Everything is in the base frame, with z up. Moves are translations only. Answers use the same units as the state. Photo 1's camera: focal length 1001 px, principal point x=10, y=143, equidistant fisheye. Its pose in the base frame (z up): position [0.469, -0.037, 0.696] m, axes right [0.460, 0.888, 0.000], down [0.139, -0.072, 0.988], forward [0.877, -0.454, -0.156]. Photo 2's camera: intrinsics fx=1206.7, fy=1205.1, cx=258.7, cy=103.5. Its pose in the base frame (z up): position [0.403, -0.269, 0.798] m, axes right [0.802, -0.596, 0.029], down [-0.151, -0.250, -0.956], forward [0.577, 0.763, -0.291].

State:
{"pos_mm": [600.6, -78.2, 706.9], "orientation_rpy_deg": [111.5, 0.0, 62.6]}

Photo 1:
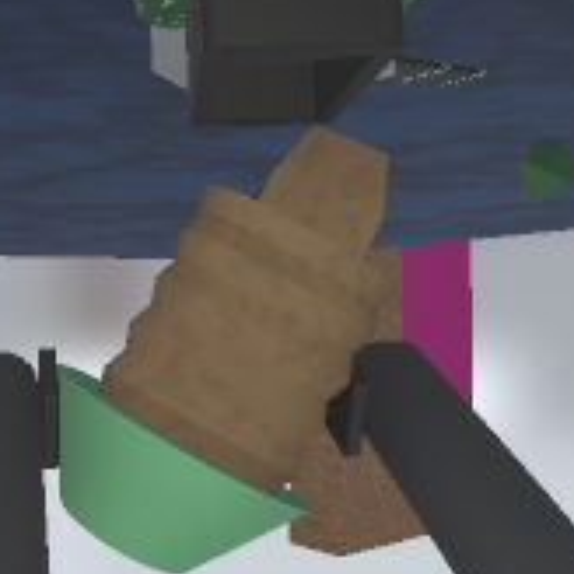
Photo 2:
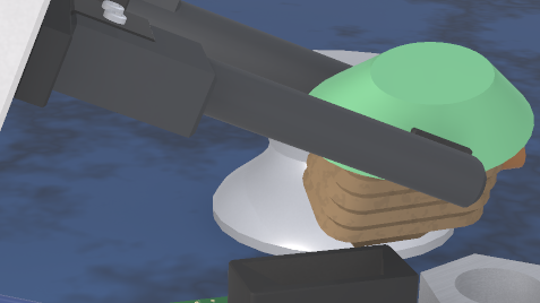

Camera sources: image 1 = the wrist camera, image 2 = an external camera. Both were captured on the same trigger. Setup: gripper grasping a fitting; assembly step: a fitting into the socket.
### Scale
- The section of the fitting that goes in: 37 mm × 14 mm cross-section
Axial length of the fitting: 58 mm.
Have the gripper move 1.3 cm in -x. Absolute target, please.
[587.6, -78.2, 706.9]
